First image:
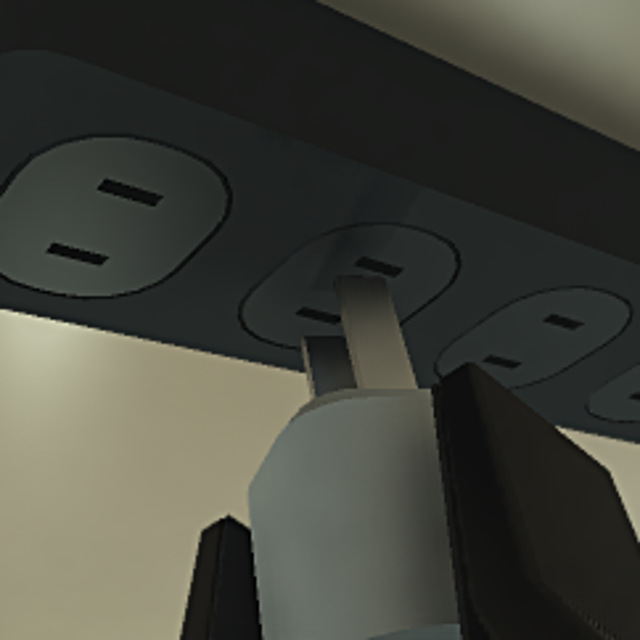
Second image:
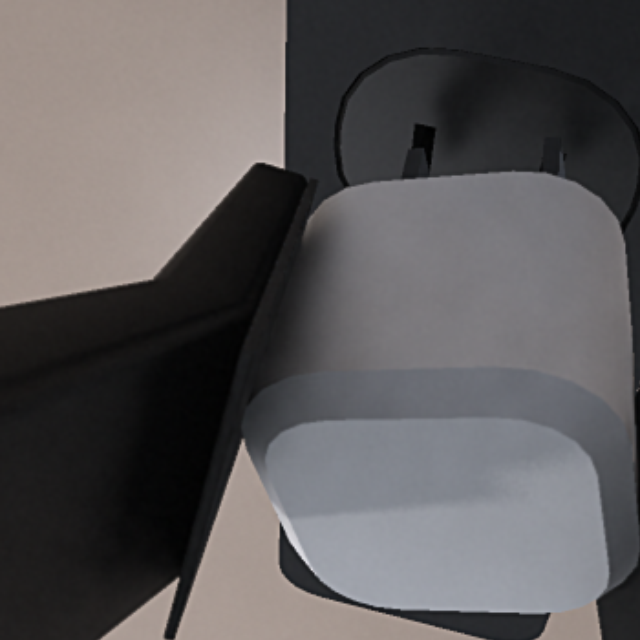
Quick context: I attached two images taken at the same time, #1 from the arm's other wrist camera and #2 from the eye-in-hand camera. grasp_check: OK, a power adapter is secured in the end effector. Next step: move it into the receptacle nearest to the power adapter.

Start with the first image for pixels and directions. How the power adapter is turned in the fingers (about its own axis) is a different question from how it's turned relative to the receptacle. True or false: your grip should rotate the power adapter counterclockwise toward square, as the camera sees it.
False
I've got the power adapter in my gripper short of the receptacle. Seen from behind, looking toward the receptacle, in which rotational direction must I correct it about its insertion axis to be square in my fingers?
Clockwise
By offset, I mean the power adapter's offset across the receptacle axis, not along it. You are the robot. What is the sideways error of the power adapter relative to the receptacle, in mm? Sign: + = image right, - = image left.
-1.3 mm
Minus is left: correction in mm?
1.3 mm
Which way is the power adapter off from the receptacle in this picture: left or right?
left
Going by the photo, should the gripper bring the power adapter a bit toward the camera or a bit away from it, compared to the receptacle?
A bit away from the camera, 1.9 mm.
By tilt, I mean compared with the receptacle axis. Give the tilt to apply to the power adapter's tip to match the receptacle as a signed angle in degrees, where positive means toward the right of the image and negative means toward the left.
+3°
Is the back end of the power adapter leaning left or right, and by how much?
Right, 3°
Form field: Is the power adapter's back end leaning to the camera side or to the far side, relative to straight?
The back end leans 3° to the camera side.
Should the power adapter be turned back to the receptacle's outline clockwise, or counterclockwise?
clockwise
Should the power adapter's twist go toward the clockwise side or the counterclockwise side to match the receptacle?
clockwise
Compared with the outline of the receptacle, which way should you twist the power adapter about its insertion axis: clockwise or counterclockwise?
Twist it clockwise.
